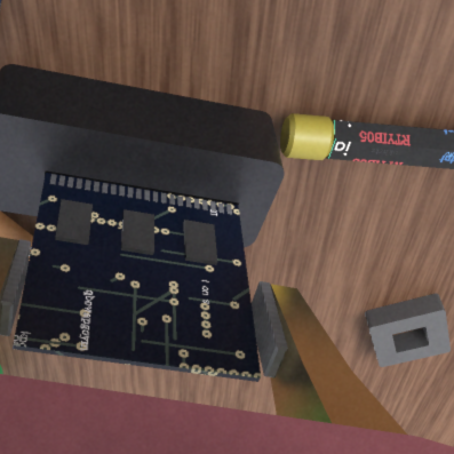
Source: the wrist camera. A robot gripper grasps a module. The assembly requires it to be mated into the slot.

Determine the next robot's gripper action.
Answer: It's lined up and straight, so slide it straight in.
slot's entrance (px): [143, 190]
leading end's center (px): [143, 191]
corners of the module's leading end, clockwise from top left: [47, 172], [236, 204], [234, 209], [46, 177]
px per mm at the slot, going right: 4.2
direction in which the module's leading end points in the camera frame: [0.01, -0.73, 0.68]
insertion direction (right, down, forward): [0.01, -0.73, 0.68]
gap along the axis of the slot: 0.000 m
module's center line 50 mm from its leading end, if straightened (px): [141, 360]
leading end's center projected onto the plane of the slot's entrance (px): [143, 190]
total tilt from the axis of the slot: 0 degrees
